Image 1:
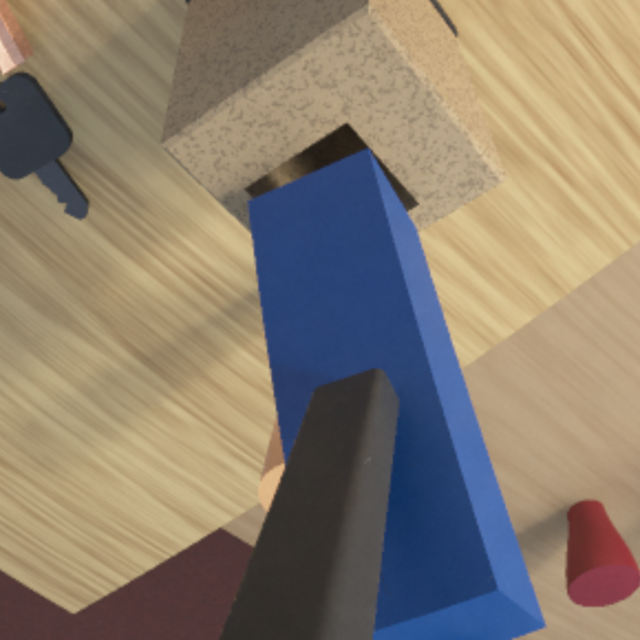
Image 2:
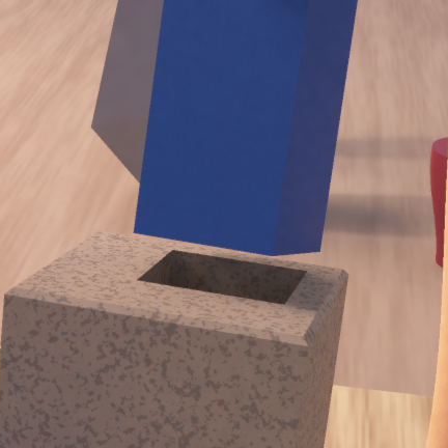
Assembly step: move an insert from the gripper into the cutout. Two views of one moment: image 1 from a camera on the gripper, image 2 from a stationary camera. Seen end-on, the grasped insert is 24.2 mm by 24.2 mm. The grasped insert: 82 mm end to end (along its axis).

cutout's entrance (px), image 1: [332, 196]
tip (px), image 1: [334, 215]
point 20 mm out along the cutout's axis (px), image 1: [339, 266]
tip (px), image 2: [228, 242]
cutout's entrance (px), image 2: [225, 275]
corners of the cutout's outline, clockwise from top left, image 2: [136, 280], [172, 249], [307, 271], [284, 304]
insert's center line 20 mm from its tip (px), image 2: [245, 123]
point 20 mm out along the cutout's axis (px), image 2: [238, 158]
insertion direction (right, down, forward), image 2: [-0.09, 0.96, 0.28]
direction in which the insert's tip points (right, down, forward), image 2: [-0.12, 0.98, 0.13]
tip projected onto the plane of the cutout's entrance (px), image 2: [225, 275]
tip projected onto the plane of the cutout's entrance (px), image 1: [333, 197]
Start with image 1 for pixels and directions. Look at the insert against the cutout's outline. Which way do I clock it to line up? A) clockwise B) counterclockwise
B
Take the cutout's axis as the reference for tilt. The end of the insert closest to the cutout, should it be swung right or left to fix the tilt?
It should be swung right.
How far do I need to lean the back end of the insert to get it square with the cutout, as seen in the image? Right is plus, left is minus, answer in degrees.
-5°
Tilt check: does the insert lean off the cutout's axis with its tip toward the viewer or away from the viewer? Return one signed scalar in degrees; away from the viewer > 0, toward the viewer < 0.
-7
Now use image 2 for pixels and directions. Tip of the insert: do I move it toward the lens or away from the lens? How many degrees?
Away from the lens, 8°
